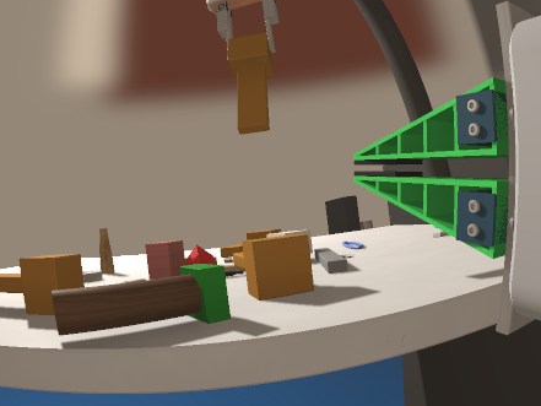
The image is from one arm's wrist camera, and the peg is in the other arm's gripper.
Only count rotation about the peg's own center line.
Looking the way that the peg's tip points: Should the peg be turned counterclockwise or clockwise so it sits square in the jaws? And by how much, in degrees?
clockwise, 7°
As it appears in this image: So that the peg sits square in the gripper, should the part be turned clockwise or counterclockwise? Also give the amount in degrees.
counterclockwise, 7°
